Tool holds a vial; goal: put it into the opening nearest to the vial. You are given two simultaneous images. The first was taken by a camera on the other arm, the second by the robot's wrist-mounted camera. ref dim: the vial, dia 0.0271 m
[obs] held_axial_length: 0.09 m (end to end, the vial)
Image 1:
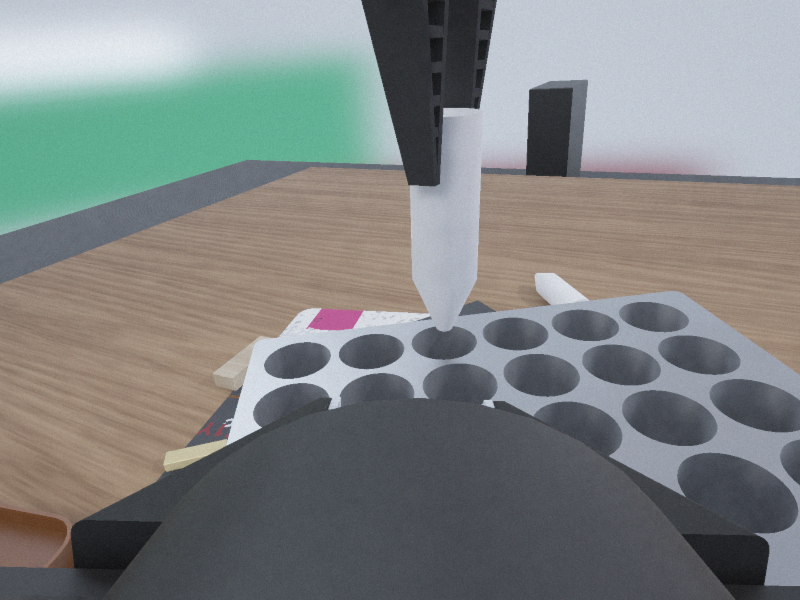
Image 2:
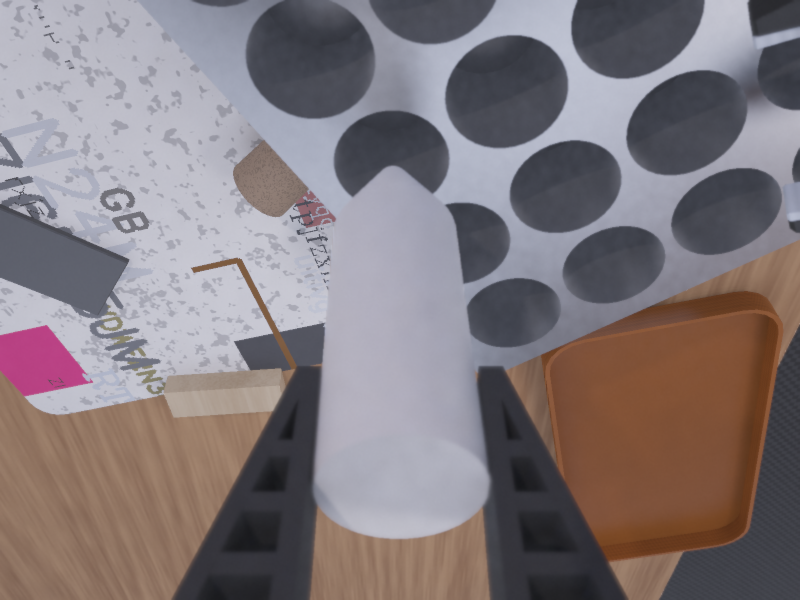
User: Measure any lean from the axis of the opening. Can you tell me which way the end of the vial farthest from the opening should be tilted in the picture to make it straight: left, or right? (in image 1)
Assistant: Left
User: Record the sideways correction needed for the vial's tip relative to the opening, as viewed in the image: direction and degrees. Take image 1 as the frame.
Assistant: Right, 2.2°
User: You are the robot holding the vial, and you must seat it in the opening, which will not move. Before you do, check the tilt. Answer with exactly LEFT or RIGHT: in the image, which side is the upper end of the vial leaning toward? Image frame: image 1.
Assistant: RIGHT
